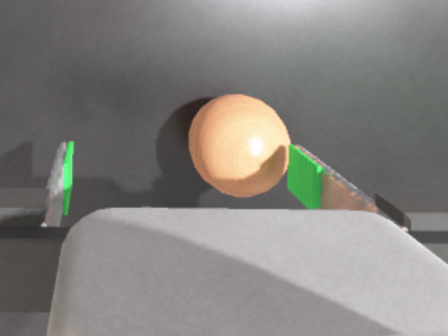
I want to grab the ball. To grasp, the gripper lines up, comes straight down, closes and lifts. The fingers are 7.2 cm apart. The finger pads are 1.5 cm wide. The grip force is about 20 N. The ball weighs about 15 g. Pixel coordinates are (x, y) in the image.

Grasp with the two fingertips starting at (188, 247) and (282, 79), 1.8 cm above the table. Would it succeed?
Yes
